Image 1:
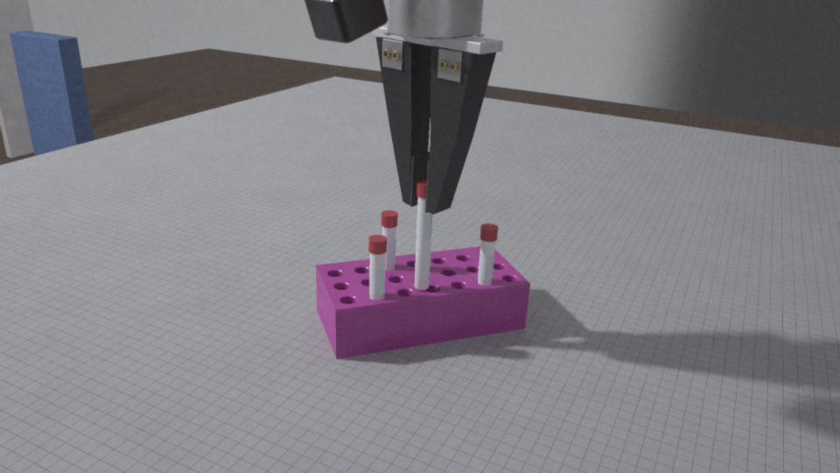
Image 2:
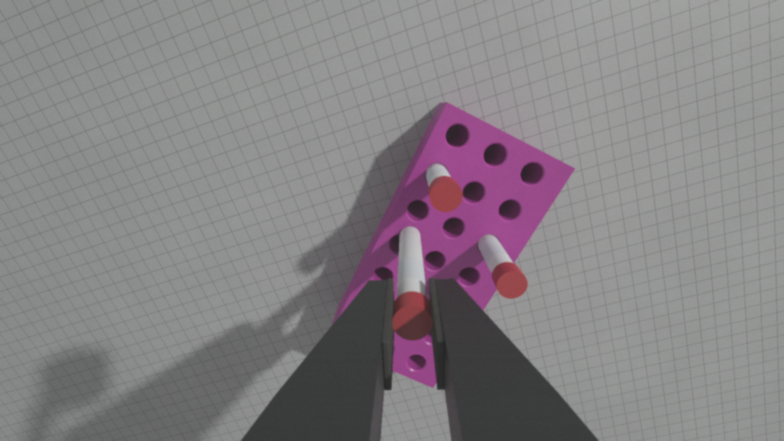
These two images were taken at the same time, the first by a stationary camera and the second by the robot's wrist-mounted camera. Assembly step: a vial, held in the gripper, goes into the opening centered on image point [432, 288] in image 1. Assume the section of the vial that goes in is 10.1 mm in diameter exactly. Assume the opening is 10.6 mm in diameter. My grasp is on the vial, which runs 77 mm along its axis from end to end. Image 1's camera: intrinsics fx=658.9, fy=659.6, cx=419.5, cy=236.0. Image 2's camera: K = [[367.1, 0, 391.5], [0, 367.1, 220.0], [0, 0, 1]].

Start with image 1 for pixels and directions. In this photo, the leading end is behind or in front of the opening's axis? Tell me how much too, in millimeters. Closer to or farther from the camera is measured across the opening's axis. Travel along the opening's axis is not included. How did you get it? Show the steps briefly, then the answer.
Image 1: leading end at (421, 287), opening at (432, 288)
Image 2: leading end at (409, 235), opening at (399, 244)
Let g be the gap along the axis, d the offset away from image 1's camera, and s the offset to the right in image 1
s ≈ -7.6 mm
In image 1 it looks 0.6 mm out along the axis: 0.88 g + 0.48 d = 0.6
In image 2 it looks 5.0 mm across the axis (right is positive): 0.71 d - 0.71 s = 5.0
Solving: g = 1.0 mm, d = -0.6 mm
=> In front, 0.6 mm
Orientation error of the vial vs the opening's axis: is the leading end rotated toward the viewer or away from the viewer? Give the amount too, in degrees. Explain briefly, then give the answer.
Leading end at (421, 287)
50 mm back along its center line: (424, 221)
If it were straight, that would be at (424, 220)
The difference has a component of 0.0 px toward the viewer
At about 0.58 px/mm, that's 0.0 / 0.58 = 0.0 mm
Its tail end leans asin(0.0 / 50) = 0° that way
=> 0 degrees
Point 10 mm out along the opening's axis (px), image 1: (433, 275)
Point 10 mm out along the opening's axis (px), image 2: (399, 252)
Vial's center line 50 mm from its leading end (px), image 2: (411, 281)
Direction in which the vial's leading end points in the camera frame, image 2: [0.04, -0.30, 0.95]
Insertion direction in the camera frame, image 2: [0.03, -0.30, 0.95]
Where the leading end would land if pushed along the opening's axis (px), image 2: (409, 234)
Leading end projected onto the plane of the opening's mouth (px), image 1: (421, 288)
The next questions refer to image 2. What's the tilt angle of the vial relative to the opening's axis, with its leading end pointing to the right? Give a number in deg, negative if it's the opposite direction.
0
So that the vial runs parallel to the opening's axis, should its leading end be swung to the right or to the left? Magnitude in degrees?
0 degrees
